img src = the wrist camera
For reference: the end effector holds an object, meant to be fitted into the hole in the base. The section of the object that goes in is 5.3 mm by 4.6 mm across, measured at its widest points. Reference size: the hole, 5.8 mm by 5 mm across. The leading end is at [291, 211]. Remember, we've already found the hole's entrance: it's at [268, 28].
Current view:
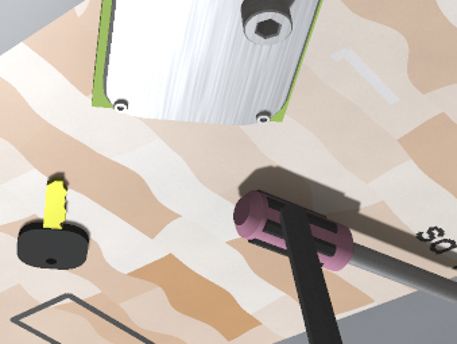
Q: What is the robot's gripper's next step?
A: Swing the object's tail end 4.0° left and 10.1° farther from the camera, pivoting on its leading end. Roll it 5.4° clockwise, as seen from its tail end. Move the object 1.5 mm right and 1.1 mm closer to the camera. Then slide it straight in.
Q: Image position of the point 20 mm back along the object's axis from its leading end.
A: [315, 302]
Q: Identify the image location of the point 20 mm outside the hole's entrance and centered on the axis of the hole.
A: [279, 93]
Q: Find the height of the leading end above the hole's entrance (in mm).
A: 48.3 mm
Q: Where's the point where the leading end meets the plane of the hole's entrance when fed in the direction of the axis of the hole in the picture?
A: [262, 33]
